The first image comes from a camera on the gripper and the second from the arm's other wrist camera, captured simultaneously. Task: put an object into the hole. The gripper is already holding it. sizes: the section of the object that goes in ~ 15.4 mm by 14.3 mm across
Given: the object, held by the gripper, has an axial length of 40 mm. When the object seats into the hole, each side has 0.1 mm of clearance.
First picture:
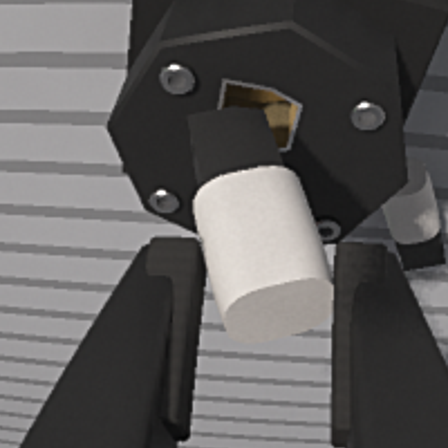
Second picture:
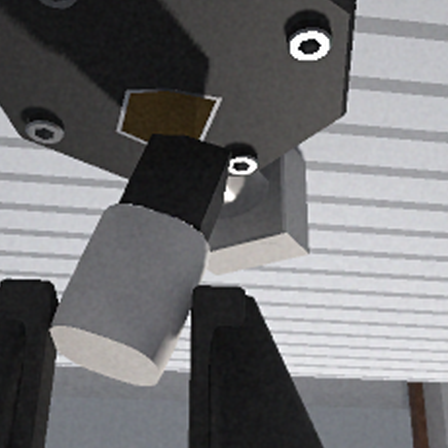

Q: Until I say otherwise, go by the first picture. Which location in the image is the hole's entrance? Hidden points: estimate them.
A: (256, 120)
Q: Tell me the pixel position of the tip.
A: (227, 136)
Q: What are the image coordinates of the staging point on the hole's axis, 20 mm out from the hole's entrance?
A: (245, 190)
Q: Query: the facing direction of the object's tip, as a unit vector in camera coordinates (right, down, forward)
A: [-0.32, -0.80, 0.51]
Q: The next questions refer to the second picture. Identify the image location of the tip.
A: (190, 165)
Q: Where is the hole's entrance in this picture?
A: (165, 119)
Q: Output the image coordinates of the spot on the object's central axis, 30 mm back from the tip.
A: (127, 305)
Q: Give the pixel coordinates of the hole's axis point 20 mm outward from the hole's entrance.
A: (161, 218)
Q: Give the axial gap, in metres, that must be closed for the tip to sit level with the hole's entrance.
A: 0.0078 m
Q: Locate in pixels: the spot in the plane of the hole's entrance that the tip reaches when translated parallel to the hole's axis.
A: (191, 128)
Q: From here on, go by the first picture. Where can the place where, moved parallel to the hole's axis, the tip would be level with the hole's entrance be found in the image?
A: (232, 111)
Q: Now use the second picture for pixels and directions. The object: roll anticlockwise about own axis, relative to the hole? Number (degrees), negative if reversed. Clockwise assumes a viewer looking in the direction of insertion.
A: +12
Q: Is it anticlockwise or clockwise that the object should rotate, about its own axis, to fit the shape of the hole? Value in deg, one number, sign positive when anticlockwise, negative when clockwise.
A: -12
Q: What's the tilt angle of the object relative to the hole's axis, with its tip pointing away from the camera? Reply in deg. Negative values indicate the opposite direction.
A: +5
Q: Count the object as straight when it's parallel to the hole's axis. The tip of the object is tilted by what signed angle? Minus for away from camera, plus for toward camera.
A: -5°
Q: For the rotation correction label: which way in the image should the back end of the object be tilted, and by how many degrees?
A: Right, 18°
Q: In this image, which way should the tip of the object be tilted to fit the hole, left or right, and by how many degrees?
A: Left, 18 degrees
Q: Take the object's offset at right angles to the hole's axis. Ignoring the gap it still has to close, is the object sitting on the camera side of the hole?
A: No
